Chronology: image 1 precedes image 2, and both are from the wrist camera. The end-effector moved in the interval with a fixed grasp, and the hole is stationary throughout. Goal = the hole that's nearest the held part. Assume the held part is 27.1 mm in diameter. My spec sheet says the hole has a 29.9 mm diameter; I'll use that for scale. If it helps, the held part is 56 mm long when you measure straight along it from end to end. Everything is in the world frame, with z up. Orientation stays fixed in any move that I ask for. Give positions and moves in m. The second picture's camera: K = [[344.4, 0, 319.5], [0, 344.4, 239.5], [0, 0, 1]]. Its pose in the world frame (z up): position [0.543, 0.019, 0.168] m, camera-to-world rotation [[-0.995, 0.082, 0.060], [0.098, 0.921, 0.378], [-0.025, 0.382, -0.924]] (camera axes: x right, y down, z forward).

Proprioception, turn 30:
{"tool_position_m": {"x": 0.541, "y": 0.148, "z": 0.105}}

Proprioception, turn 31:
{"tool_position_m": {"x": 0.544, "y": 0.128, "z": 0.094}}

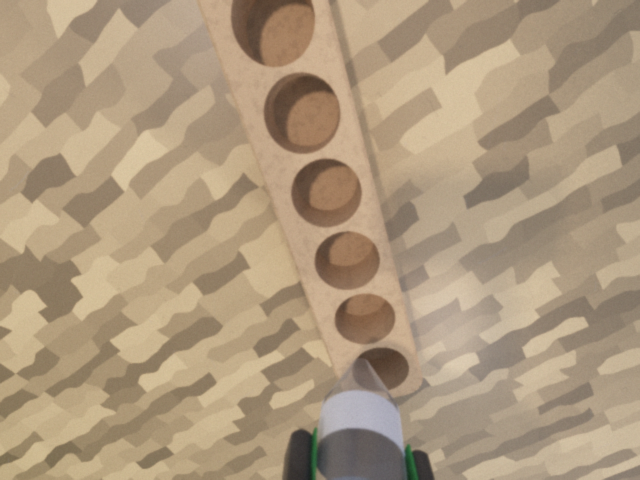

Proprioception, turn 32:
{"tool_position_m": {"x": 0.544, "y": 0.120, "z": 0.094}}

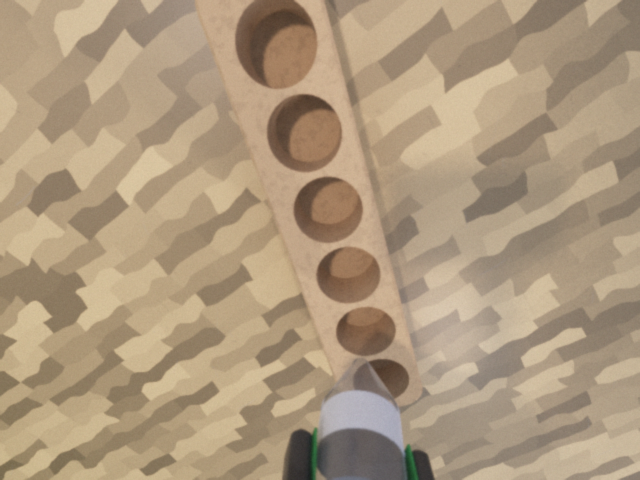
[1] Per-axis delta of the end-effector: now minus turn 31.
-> {"x": 0.000, "y": -0.008, "z": 0.000}

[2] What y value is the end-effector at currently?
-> 0.120 m

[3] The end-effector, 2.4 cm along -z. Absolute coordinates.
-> {"x": 0.544, "y": 0.120, "z": 0.070}
